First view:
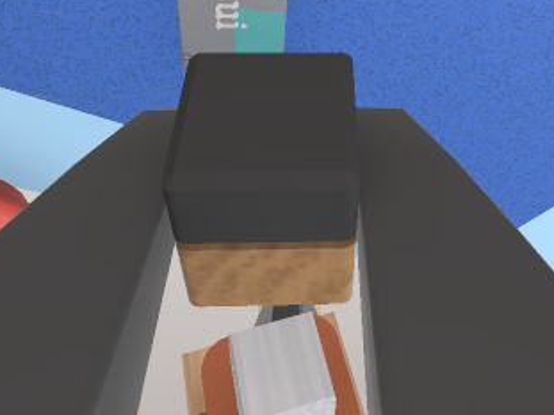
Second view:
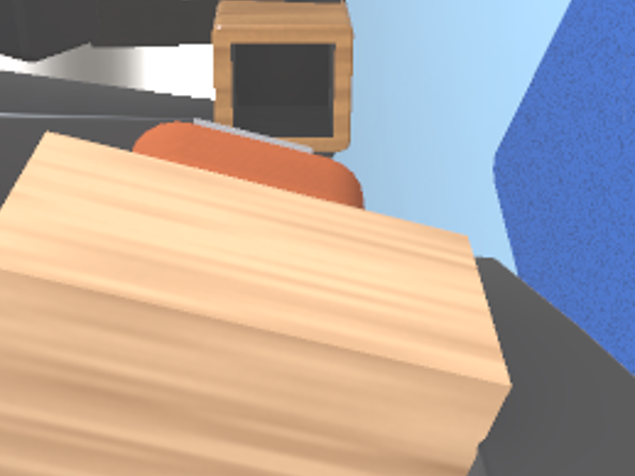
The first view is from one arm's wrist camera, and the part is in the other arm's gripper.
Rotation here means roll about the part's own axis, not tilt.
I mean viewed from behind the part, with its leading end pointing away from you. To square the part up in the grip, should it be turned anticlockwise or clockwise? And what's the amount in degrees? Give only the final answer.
15.3 degrees anticlockwise

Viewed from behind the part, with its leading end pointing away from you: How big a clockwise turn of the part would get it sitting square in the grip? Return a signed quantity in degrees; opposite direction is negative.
-15.3
